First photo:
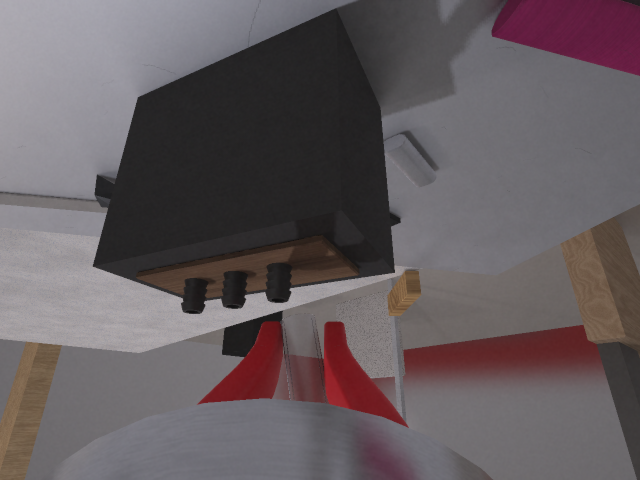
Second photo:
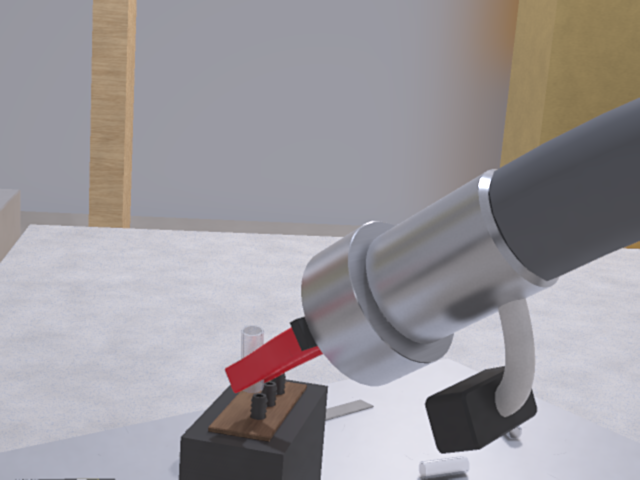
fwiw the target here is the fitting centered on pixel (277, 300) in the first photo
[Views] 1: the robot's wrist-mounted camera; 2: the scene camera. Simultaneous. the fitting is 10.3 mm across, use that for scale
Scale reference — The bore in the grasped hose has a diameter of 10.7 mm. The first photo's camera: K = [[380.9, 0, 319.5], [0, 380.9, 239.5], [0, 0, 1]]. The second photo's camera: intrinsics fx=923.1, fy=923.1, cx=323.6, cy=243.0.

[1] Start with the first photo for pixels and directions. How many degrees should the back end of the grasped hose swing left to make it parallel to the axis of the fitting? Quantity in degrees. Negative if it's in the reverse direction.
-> 9
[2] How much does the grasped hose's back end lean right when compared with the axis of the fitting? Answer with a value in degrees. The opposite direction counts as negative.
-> 9
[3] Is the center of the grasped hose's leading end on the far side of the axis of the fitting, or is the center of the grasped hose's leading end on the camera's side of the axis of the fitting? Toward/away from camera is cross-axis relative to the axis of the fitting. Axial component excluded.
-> camera's side
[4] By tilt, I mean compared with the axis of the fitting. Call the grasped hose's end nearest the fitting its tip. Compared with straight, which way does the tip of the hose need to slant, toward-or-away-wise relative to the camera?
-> Toward the camera
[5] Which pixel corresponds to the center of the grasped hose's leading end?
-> [297, 319]
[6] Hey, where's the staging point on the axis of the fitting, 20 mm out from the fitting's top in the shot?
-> [275, 353]
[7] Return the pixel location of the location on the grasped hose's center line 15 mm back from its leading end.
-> [303, 359]
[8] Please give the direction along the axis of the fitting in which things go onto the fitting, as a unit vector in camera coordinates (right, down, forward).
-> [0.00, -0.91, 0.42]
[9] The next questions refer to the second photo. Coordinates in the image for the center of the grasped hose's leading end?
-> [252, 387]
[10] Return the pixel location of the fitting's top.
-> [259, 395]
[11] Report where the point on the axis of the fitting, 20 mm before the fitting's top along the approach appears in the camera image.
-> [261, 364]
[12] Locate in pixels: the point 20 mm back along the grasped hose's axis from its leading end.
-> [252, 358]
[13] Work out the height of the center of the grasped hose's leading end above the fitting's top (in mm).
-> 7.7
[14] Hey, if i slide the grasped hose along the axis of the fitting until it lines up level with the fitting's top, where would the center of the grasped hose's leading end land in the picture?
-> [251, 399]
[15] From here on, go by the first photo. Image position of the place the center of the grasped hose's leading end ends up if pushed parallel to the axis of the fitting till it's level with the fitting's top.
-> [298, 299]
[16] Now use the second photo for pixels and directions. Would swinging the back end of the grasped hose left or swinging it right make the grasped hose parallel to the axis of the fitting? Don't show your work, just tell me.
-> right
